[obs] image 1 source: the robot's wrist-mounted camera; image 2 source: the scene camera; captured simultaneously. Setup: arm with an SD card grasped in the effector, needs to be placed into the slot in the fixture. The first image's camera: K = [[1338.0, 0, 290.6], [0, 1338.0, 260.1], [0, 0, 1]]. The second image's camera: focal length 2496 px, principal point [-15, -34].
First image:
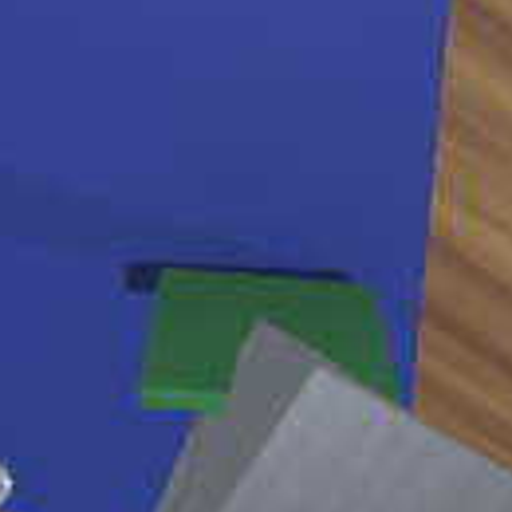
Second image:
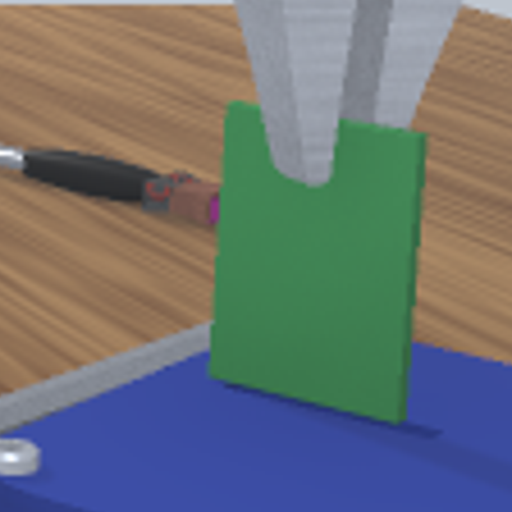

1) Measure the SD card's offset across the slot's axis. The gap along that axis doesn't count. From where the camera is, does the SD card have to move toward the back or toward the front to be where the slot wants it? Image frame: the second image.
front
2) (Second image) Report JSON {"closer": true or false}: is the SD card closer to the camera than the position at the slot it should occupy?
{"closer": false}
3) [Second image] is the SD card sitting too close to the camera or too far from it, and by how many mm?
too far from the camera, 1.5 mm
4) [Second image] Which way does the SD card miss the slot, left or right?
left
